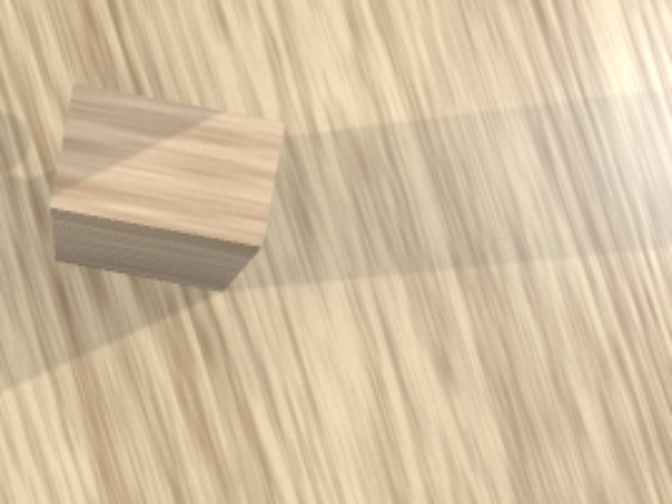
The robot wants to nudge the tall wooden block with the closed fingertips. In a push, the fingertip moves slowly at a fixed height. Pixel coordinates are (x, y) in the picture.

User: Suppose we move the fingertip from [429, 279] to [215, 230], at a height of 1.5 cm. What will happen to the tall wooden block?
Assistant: It slides along with almost no turn.
